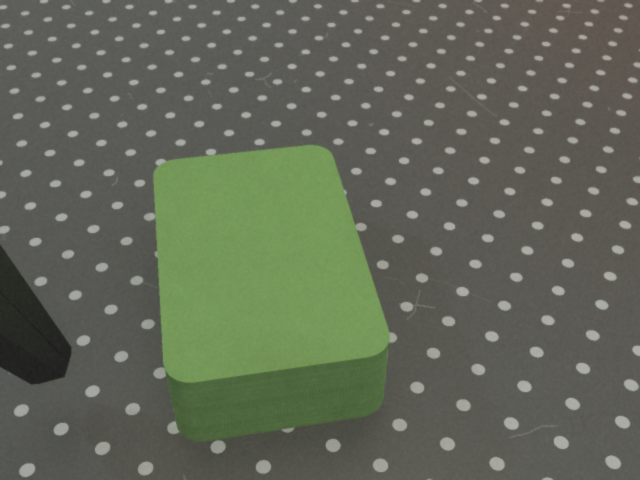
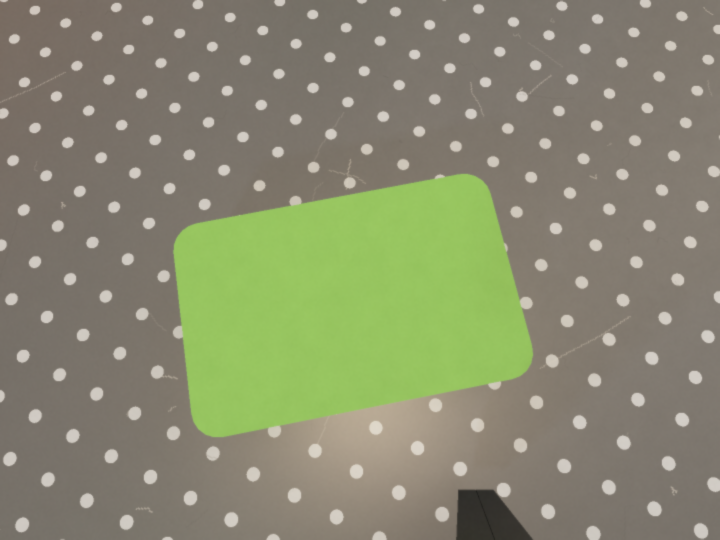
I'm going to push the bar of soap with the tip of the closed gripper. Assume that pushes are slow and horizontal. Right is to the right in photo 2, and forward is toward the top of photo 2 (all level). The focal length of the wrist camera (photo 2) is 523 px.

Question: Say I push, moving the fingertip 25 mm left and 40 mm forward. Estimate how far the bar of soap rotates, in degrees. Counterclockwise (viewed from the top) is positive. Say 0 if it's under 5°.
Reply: 0
